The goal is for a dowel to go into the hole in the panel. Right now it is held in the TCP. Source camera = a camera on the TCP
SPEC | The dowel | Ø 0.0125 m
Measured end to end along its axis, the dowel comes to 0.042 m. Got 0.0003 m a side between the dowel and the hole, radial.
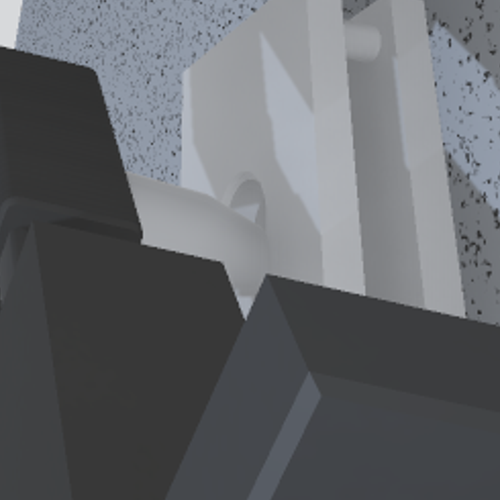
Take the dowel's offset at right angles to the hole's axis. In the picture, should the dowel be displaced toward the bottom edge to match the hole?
No
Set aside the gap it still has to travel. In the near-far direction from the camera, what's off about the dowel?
It's too near the camera.
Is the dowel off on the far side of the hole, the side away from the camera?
No
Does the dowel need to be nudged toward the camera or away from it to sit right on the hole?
Away from it
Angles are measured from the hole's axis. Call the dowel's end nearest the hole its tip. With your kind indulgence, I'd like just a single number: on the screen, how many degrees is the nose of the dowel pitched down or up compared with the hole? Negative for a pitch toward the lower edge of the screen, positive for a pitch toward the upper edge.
-3°
